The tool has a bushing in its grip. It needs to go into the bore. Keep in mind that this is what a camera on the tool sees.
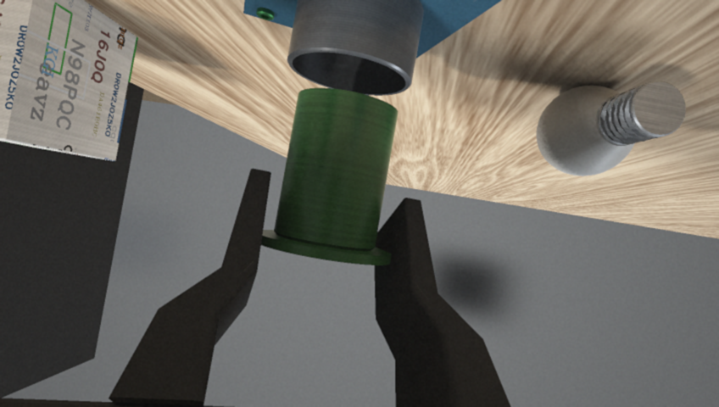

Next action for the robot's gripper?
It's lined up and straight, so guide it straight in.

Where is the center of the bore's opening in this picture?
(349, 75)

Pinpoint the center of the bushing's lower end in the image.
(348, 105)

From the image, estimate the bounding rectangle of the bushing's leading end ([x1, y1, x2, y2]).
[298, 87, 398, 119]

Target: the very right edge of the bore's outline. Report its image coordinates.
(404, 86)

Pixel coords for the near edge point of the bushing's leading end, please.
(351, 91)

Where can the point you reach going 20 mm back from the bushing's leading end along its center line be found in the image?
(333, 191)

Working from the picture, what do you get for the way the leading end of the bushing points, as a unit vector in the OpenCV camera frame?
[0.17, -0.98, 0.02]

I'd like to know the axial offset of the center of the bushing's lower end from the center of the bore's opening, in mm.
7 mm

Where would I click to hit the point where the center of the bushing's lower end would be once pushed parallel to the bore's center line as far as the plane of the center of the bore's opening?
(353, 75)

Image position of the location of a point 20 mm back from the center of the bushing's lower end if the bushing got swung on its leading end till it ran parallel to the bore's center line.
(333, 191)

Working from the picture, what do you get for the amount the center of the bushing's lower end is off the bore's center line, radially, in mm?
1 mm
